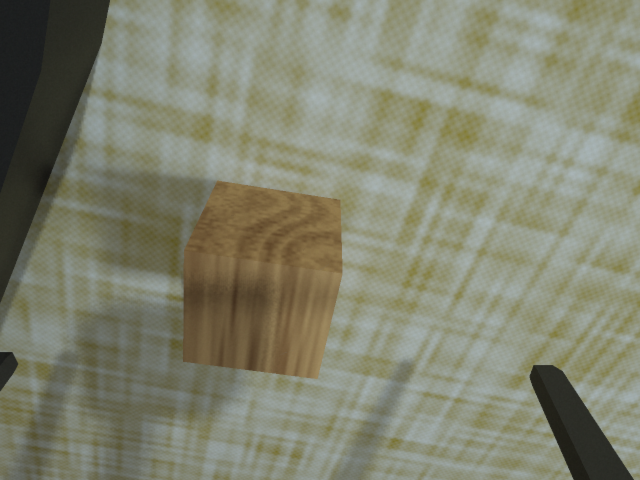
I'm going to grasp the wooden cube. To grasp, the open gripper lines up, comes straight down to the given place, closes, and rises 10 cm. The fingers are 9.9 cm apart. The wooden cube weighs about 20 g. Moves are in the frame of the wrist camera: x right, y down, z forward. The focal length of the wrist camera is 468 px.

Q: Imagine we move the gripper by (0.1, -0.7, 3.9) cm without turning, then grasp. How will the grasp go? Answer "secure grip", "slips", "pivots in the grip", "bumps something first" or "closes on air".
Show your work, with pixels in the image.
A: Open fingertips: (110, 296) and (468, 304)
Their height above the table: 1.0 cm
Way in: clear.
The fingers overlap it by 2.3 cm from their tips.
Width at the pads: 3.1 cm
Once gripped, the pads press on it head-on.
Weight: about 20 g
Center of mass: (265, 276), 1.5 cm horizontally from the middle of where it's gripped
The pads can hold that.
Answer: secure grip

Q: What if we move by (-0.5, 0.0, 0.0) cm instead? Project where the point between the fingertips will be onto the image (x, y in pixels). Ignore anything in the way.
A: (244, 364)
